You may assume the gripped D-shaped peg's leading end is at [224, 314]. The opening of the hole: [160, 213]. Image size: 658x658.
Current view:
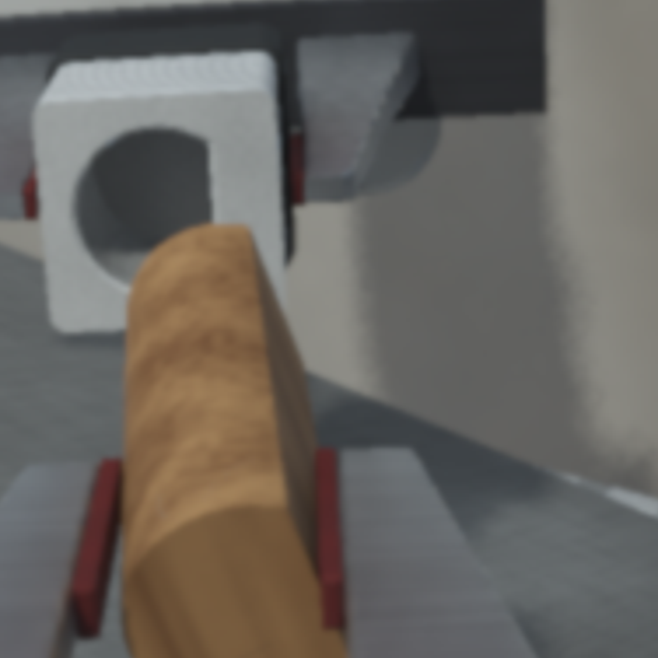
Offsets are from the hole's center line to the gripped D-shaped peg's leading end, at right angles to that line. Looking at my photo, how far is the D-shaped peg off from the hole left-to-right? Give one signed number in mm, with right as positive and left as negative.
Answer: +9.8 mm

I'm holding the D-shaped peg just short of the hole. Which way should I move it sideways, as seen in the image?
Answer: Left.
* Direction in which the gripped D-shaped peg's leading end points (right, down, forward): [-0.02, -0.42, 0.91]

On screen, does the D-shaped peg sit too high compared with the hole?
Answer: Yes

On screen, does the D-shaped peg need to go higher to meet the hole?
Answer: No

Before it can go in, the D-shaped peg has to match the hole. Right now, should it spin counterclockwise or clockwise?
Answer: clockwise

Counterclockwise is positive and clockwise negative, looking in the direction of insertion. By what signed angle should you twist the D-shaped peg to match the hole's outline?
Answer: -16.9°
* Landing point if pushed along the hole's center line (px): [236, 180]

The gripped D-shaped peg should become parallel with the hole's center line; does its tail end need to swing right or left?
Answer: Left

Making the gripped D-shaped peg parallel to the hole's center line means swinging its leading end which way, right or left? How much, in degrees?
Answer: Right, 3.9°
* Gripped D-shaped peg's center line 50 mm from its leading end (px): [248, 582]

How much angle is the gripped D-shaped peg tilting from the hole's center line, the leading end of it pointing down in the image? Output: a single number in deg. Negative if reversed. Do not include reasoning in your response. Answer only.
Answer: -6.7
